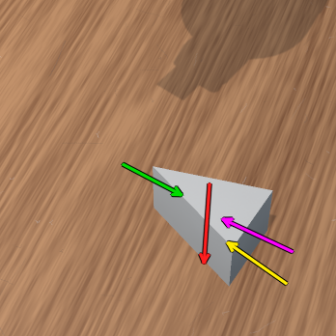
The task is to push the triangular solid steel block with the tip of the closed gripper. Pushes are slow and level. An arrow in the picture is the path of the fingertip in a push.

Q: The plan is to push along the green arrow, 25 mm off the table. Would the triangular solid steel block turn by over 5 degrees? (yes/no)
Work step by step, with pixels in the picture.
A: The push goes from [123, 164] to [180, 194].
In the picture, it goes mostly right.
The center of mass is at [217, 221]. Projected to the push's height, it's at [217, 214].
The push's line passes through the center of mass.
Pushing right, through the center of mass, slides it with almost no turn.
Answer: no
